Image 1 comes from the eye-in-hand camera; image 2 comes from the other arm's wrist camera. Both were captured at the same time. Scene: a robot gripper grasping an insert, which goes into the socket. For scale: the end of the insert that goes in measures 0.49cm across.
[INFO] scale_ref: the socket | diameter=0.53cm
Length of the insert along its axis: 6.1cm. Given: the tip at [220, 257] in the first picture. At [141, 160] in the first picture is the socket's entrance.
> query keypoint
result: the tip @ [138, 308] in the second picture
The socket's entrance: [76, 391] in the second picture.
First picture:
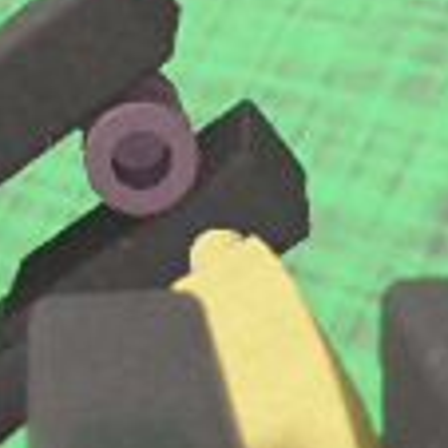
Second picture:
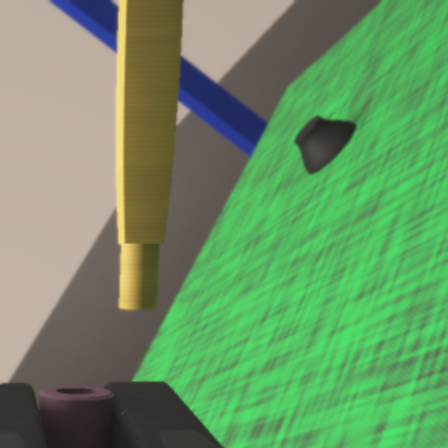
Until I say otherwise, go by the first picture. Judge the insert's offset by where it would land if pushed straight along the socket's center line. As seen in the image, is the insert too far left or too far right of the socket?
Too far right

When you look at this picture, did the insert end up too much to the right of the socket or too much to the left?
right

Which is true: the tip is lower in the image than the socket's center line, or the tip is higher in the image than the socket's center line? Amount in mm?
lower, 5.7 mm

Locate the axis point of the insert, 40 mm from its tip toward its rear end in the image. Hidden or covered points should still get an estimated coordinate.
[279, 428]

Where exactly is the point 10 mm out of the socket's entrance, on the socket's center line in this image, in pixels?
[148, 186]

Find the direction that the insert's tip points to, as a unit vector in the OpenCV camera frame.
[0.01, -0.25, 0.97]

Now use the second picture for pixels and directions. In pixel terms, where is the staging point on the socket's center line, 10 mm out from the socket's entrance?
[77, 316]

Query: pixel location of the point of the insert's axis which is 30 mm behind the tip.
[146, 71]

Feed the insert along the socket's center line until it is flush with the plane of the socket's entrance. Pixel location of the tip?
[134, 390]

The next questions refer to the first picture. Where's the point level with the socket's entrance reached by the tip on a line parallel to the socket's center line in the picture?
[208, 224]

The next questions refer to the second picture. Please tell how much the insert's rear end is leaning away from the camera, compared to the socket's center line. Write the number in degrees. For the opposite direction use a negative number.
0
